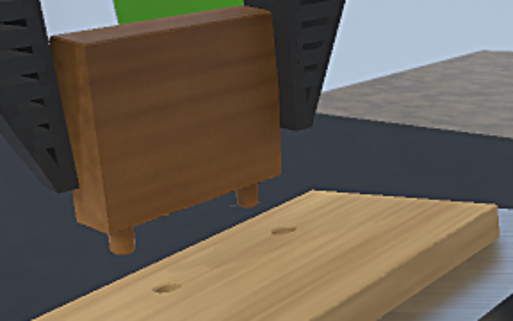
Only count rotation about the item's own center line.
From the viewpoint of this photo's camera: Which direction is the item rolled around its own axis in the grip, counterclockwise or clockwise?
Counterclockwise
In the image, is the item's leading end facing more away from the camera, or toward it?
Away
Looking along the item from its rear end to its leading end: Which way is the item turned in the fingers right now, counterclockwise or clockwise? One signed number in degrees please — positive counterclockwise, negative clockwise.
16
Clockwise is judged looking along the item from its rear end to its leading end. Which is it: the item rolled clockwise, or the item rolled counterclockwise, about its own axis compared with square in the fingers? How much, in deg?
Counterclockwise, 16°
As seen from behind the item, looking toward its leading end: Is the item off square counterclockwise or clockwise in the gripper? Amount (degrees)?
Counterclockwise, 16°
